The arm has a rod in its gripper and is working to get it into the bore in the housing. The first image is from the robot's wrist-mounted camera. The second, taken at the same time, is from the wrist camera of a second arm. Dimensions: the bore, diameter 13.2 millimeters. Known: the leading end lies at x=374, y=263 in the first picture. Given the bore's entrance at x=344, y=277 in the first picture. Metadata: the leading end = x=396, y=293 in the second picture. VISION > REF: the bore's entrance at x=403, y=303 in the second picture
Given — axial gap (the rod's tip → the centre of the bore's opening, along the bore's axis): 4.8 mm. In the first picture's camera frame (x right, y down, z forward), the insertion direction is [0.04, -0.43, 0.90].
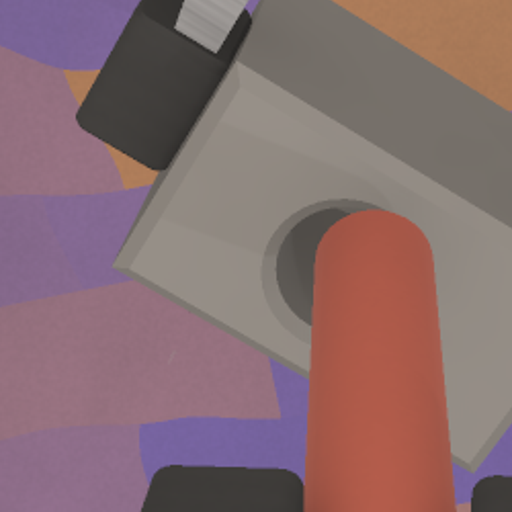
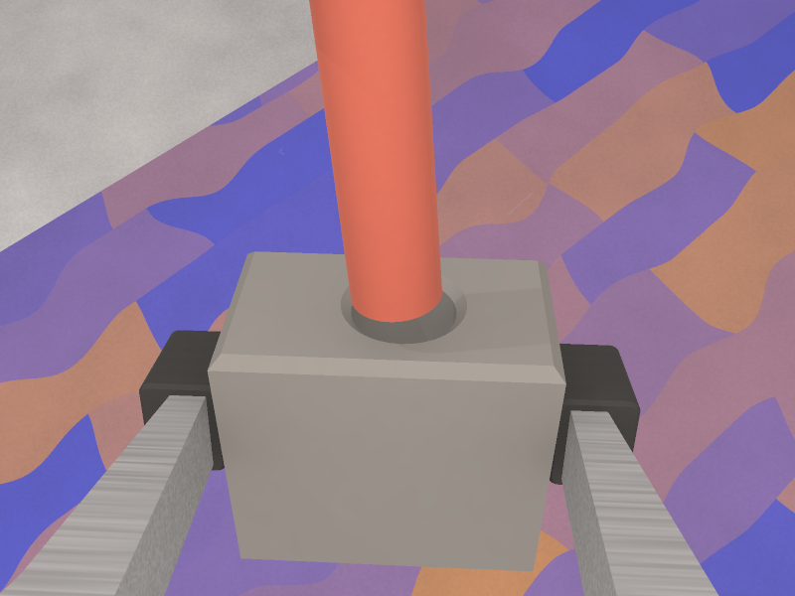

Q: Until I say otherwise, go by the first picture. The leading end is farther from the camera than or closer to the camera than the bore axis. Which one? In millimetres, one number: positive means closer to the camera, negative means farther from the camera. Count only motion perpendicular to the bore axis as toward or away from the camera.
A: +3.9
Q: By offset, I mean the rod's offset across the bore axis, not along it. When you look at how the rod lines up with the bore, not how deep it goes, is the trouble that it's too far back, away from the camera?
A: No
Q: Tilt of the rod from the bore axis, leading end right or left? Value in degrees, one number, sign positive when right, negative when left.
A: -4
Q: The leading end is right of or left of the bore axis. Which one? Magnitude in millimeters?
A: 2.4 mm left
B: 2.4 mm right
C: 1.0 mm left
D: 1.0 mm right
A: B
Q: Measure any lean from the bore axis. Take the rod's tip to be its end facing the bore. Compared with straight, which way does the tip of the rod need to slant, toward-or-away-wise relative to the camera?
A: Away from the camera
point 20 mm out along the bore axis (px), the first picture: x=327, y=374
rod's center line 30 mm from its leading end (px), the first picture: x=378, y=443
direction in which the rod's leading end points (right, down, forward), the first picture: [-0.03, -0.48, 0.88]
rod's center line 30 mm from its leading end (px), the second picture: x=371, y=37
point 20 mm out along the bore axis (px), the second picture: x=405, y=157
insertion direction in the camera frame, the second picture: [-0.01, 0.80, 0.60]
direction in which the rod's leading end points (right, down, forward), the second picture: [0.08, 0.81, 0.59]
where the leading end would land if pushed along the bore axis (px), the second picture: x=396, y=326
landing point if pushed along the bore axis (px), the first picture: x=377, y=243
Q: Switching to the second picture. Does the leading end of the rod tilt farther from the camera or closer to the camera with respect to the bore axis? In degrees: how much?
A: closer, 1°
